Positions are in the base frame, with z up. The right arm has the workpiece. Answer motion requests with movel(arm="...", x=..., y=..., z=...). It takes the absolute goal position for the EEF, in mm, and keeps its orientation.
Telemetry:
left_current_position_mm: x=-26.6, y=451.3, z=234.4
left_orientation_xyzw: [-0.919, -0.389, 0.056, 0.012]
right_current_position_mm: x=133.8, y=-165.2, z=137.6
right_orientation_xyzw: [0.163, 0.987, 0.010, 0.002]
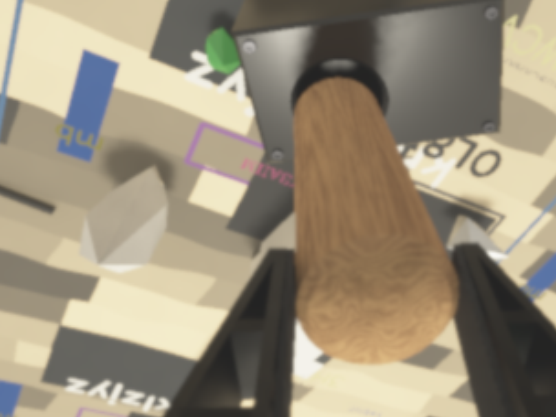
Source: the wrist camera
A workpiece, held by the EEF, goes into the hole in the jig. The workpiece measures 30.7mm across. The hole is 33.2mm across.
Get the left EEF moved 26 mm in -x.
movel(arm="left", x=-52.6, y=451.3, z=234.4)
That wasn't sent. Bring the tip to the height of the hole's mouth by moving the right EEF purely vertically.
movel(arm="right", x=133.8, y=-165.2, z=127.7)
